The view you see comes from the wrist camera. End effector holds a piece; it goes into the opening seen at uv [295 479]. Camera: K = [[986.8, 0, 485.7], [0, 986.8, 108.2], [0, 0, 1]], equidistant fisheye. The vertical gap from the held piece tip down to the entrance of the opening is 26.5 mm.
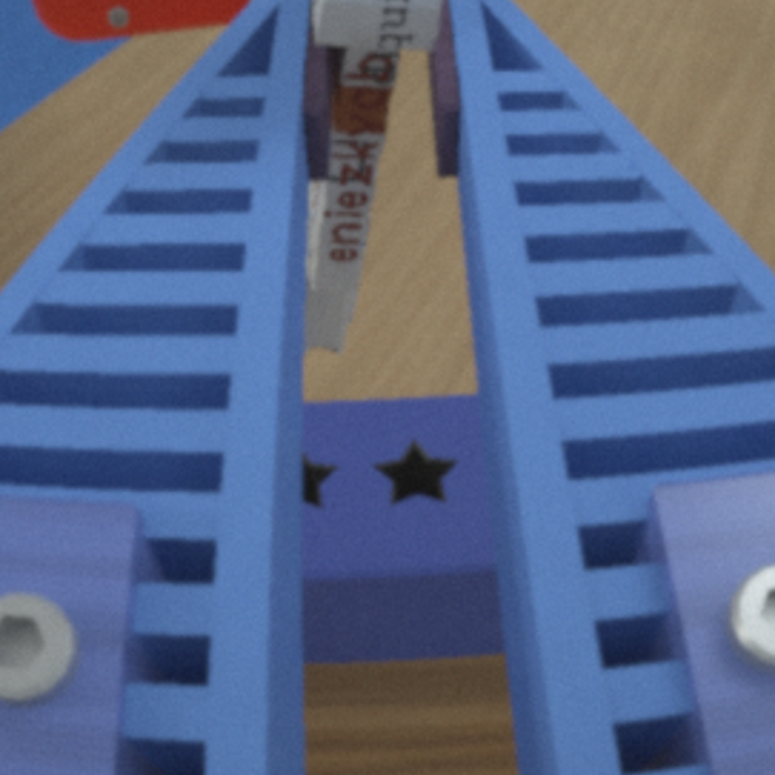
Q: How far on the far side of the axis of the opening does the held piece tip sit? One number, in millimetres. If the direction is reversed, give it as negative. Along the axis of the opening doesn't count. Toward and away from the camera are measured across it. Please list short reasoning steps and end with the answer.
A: Lower end at (317, 330), opening at (295, 479)
Gap along the axis ≈ 26.5 mm
Pushed straight in, it lands at (337, 464)
Its miss has a component of 7.5 px away from the camera
Scale that way ≈ 5.67 px/mm
Offset = 7.5 / 5.67 = 1.3 mm
Final answer: 1.3
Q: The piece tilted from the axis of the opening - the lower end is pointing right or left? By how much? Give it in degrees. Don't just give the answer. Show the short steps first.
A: Lower end at (317, 330)
30 mm back along its center line: (344, 147)
If it were straight, that would be at (291, 119)
The difference has a component of 47.3 px right
At about 9.94 px/mm, that's 47.3 / 9.94 = 4.8 mm
Its back end leans asin(4.8 / 30) = 9° that way, so its lower end points left
Final answer: Left, 9 degrees
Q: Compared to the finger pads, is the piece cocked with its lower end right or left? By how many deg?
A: Left, 9 degrees
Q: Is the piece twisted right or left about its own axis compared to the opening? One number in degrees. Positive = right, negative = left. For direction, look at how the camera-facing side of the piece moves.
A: 5
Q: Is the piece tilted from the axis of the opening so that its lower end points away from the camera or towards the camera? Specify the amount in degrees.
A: Away, 10 degrees
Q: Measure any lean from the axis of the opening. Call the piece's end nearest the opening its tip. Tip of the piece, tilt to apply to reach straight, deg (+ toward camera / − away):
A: 10°
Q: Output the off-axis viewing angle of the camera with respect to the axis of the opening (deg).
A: 38 degrees
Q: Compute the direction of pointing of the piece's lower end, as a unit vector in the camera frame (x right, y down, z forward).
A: [-0.21, 0.76, 0.62]
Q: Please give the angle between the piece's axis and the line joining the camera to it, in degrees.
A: 37 degrees
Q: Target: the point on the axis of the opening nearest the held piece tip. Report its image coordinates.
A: (268, 345)
